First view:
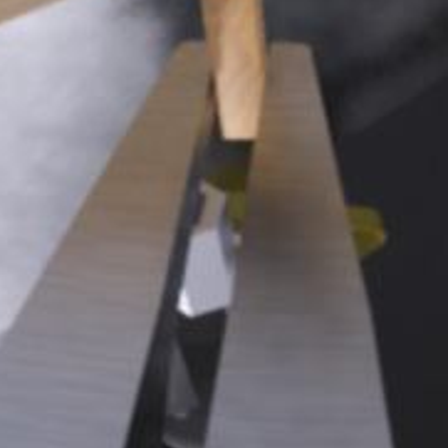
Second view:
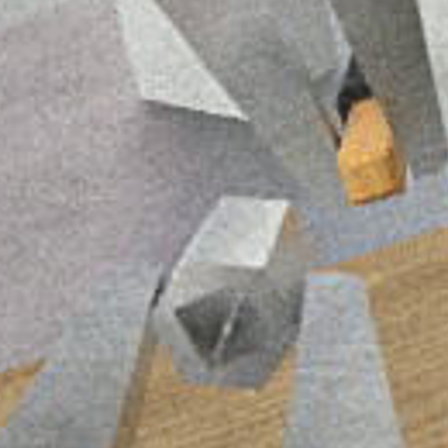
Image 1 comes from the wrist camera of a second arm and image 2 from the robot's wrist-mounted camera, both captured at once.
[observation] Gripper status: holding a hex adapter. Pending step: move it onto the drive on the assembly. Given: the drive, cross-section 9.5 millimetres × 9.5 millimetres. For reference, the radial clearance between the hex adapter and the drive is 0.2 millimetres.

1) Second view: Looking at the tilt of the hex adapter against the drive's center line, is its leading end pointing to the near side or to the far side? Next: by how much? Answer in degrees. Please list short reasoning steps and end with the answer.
If it were straight, the hex adapter would be seen about 23° from end-on
It's seen about 23° from end-on
Its back end leans 23 - 23 = 0°
So: 0°
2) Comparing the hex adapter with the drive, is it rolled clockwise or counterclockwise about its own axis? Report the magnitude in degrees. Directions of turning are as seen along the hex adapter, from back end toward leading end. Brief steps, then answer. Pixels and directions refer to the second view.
Across its leading end, its midline runs from [224, 198] to [284, 305]
Matched to the drive, that would run from [232, 195] to [276, 308]
So it's rolled about 8° counterclockwise
So: Counterclockwise, 8°
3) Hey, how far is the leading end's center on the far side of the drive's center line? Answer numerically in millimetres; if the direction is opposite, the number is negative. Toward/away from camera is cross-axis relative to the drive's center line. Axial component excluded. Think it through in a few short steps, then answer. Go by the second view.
The second view: leading end at [254, 252], drive at [370, 178]
The first view: leading end at [181, 207], drive at [249, 127]
Let g be the gap along the axis, d the offset away from the second view's camera, and s the offset to the right in the second view
s ≈ -14.6 mm
In the second view it looks 14.3 mm out along the axis: 0.31 g + 0.94 d + 0.11 s = 14.3
In the first view it looks 15.6 mm out along the axis: 0.72 g - 0.61 d - 0.32 s = 15.6
Solving: g = 23.1 mm, d = 9.3 mm
So: 9.3
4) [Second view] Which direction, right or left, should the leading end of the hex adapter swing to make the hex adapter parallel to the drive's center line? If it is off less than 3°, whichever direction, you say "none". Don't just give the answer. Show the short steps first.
Leading end at [254, 252]
20 mm back along its center line: [233, 304]
If it were straight, that would be at [234, 305]
The difference has a component of 1.4 px left
At about 7.32 px/mm, that's 1.4 / 7.32 = 0.2 mm
Its back end leans asin(0.2 / 20) = 1° that way, so its leading end points right
So: none
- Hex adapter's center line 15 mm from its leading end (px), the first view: [191, 249]
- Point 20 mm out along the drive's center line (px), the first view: [259, 193]
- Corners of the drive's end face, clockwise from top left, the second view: [341, 164], [385, 150], [400, 192], [356, 205]
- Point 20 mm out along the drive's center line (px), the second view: [364, 218]
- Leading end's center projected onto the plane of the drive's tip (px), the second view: [274, 203]
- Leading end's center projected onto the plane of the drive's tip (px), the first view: [163, 132]
